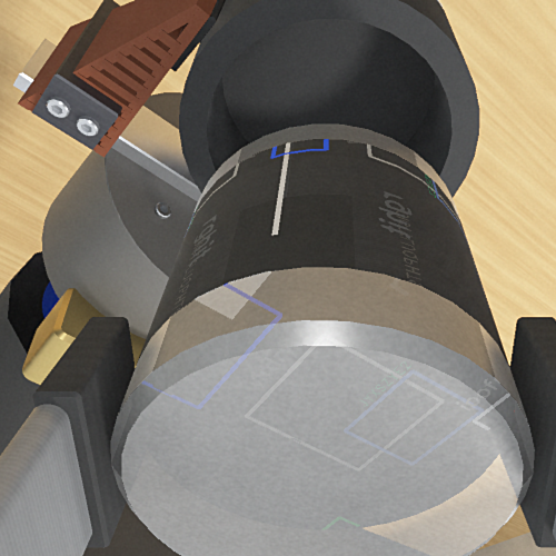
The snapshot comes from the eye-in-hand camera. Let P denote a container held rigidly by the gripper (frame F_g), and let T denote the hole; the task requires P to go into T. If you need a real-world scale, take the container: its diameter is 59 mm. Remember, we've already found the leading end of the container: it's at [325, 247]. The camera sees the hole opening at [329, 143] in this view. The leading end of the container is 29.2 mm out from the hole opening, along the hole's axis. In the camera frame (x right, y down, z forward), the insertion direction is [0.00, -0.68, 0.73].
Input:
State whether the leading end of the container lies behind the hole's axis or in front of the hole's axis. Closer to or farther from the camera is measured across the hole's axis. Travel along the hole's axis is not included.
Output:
Behind

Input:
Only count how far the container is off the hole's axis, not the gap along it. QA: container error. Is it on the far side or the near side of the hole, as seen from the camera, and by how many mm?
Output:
Far side, 9 mm
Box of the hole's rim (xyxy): [207, 19, 451, 238]
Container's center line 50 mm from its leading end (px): [322, 420]
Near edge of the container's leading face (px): [324, 129]
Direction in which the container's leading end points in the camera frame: [0.01, -0.59, 0.81]

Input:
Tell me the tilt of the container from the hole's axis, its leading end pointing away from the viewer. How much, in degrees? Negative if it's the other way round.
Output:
7

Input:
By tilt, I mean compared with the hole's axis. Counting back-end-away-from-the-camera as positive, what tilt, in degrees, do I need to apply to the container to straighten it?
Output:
7 degrees

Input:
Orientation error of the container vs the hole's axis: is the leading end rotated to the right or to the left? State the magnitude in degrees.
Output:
Right, 1°

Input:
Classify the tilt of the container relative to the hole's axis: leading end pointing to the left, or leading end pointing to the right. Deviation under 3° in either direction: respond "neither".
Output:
neither
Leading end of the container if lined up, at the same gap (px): [330, 214]
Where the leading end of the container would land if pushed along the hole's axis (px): [325, 174]

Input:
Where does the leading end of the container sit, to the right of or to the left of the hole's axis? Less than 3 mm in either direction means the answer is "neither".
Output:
neither
